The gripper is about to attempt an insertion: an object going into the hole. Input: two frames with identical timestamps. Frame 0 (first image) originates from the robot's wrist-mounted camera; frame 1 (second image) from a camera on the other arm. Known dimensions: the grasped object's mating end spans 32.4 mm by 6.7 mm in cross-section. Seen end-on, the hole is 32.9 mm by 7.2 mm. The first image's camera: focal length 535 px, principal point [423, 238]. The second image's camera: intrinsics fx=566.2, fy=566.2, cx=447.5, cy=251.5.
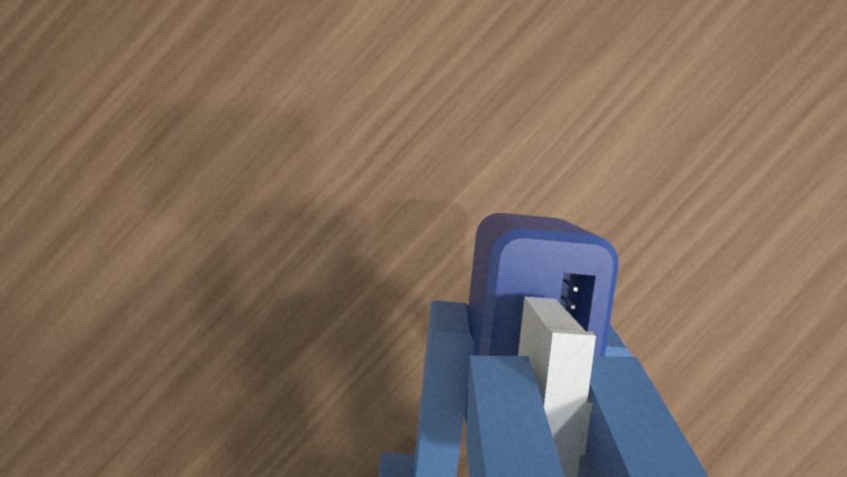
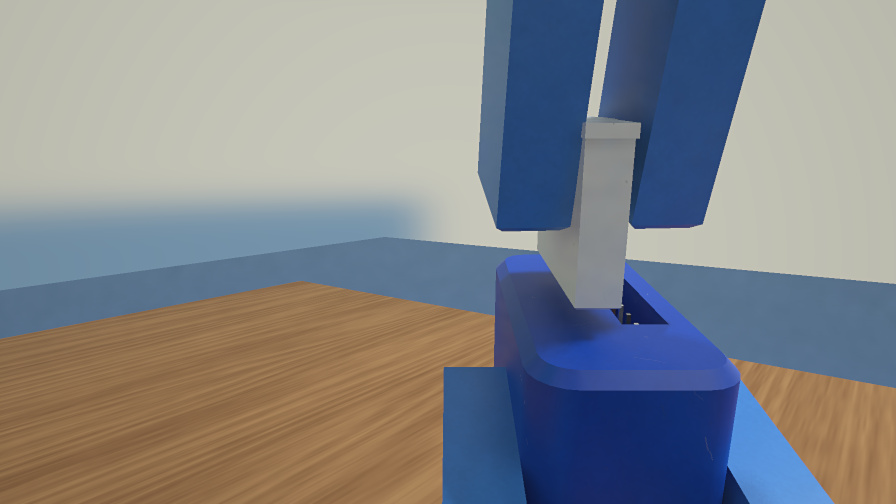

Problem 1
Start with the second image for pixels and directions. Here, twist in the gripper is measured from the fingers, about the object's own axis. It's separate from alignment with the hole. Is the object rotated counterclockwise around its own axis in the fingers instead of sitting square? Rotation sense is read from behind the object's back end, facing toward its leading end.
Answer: no
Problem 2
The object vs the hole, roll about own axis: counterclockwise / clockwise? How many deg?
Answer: 1 degree counterclockwise
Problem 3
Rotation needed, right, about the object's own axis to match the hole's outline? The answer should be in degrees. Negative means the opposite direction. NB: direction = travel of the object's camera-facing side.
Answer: -1
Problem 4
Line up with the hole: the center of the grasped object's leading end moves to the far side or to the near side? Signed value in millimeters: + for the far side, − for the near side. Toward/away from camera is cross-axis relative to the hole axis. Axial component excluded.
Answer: 7.0
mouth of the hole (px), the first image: [569, 344]
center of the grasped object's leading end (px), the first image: [531, 368]
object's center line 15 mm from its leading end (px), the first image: [547, 399]
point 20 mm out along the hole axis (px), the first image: [598, 381]
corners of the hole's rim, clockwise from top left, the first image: [563, 272], [595, 275], [575, 413], [544, 411]
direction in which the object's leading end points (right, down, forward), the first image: [0.00, -0.15, 0.99]
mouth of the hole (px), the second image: [614, 289]
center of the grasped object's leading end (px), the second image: [572, 275]
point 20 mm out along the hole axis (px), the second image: [624, 179]
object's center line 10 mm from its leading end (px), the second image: [575, 218]
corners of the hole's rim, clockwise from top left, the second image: [575, 263], [609, 263], [669, 324], [621, 324]
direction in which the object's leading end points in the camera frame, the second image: [0.00, 0.96, 0.27]
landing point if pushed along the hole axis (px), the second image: [570, 298]
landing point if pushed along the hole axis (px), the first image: [528, 361]
